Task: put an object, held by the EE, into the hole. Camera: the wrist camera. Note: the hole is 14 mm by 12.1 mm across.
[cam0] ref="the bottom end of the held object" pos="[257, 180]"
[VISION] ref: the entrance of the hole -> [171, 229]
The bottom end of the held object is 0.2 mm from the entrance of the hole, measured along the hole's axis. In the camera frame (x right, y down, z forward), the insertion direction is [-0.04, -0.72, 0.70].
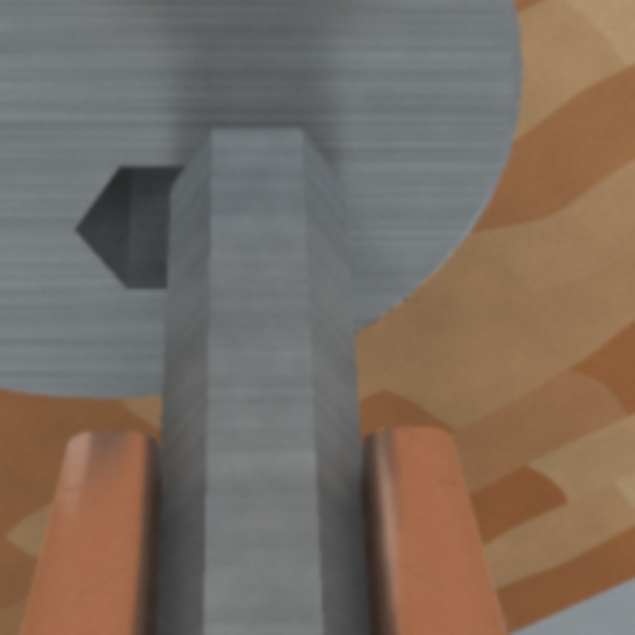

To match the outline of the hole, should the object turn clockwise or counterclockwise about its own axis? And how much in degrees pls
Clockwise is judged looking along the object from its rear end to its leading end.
Clockwise, 2°

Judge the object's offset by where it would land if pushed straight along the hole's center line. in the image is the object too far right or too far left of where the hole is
too far right

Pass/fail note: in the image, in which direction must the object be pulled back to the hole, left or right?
Left

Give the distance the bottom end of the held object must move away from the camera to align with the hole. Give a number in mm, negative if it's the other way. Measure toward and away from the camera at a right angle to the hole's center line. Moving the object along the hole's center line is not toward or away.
5.0

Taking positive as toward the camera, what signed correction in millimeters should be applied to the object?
-5.0 mm
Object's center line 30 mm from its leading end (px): [262, 533]
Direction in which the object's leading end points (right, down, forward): [-0.03, -0.72, 0.70]
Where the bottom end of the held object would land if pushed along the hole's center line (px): [257, 178]
